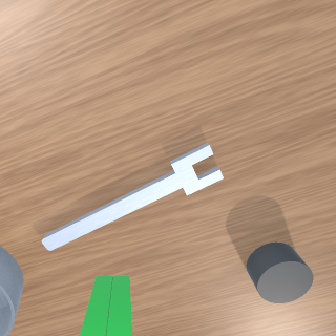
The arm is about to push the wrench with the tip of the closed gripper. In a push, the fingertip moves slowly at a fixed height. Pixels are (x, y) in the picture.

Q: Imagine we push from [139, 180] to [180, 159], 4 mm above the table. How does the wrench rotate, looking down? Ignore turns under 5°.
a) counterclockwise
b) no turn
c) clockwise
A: b
